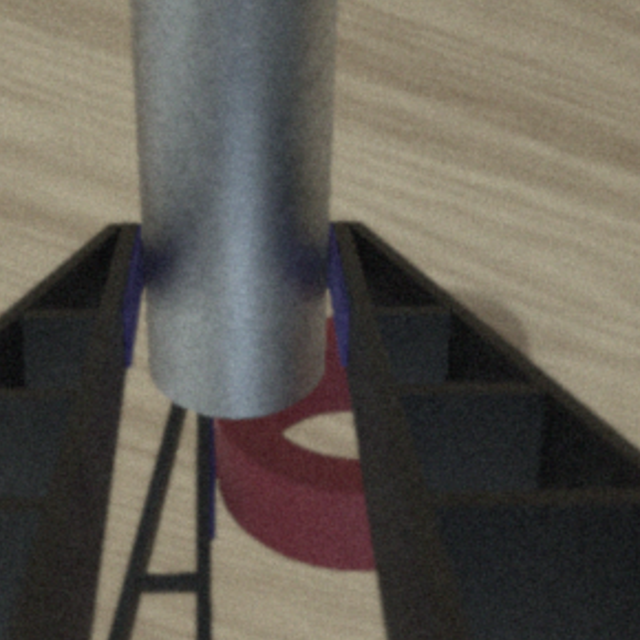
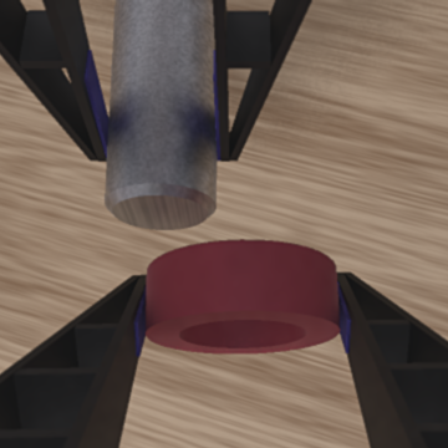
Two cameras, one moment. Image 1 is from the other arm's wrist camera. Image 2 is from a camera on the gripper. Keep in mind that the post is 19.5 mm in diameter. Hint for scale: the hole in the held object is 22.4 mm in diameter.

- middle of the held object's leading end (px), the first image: (355, 395)
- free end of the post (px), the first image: (236, 370)
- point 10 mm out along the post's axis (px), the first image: (237, 439)
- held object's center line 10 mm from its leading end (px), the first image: (353, 459)
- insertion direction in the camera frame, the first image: [0.01, -0.85, -0.52]
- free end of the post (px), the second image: (160, 213)
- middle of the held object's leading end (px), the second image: (241, 271)
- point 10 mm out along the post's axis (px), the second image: (159, 268)
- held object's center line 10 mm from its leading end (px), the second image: (242, 325)
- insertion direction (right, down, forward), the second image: [0.00, -0.96, 0.27]
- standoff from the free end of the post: 8.7 mm
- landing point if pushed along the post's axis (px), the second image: (241, 226)
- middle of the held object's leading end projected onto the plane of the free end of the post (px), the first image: (358, 336)

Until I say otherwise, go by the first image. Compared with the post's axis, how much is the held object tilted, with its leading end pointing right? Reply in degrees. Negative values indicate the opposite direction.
-1

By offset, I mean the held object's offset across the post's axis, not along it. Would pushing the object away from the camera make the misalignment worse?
Yes

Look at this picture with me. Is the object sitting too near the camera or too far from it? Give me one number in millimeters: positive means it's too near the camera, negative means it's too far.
-7.0 mm

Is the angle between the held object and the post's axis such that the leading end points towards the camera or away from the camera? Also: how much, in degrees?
away, 1 deg
